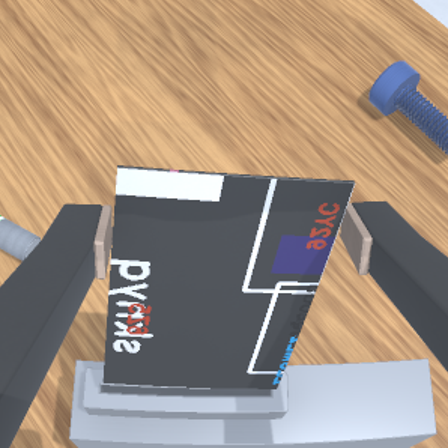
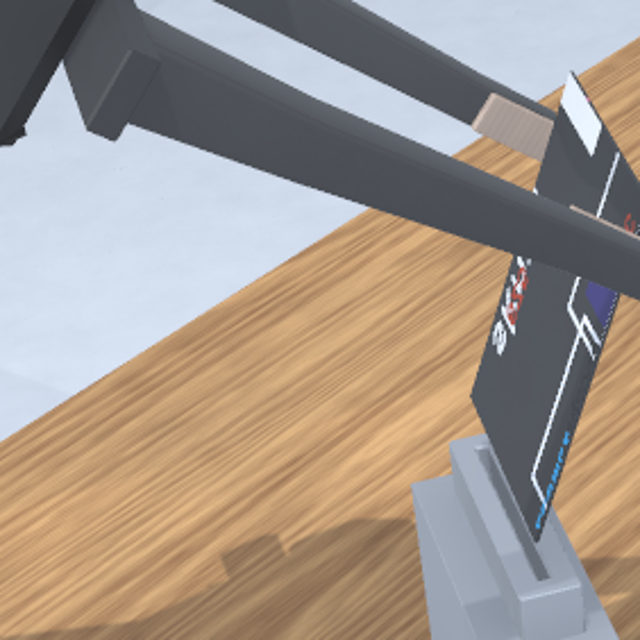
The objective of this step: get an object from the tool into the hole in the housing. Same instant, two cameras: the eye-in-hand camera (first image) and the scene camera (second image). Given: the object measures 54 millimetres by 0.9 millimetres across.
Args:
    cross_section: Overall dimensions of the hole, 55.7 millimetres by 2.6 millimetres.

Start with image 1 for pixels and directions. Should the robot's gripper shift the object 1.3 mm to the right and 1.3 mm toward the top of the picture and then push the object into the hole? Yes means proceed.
No. That move goes the wrong way. Tilt the object's top 6.2° to the left and 19.1° toward the bottom of the picture, pivoting on its bottom. Shift the object 1.3 mm to the left and 1.3 mm toward the top of the picture. Then slide it straight in.
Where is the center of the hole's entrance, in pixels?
(186, 391)
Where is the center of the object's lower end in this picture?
(191, 386)
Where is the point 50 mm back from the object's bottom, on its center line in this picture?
(215, 282)
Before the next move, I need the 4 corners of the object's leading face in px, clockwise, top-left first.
(107, 381), (272, 387), (272, 389), (107, 383)
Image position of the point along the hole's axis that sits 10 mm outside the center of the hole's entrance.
(186, 384)
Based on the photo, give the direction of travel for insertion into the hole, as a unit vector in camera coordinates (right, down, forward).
[0.00, 0.63, 0.78]
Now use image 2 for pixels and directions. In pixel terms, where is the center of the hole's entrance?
(512, 509)
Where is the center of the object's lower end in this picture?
(502, 467)
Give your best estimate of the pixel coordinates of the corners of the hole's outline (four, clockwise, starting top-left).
(476, 447), (487, 445), (550, 576), (538, 579)
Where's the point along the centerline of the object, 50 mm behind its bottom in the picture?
(562, 279)
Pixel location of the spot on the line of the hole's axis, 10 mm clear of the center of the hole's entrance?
(507, 472)
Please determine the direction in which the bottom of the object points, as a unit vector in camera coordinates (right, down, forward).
[-0.31, 0.85, 0.43]
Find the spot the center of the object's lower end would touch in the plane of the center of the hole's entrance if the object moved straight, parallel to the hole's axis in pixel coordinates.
(507, 514)
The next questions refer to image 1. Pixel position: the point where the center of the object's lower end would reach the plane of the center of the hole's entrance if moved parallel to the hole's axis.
(190, 395)
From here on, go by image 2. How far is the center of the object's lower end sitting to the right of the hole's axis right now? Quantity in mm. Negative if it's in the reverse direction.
-1.0
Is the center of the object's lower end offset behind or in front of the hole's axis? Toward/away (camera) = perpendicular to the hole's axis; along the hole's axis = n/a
In front
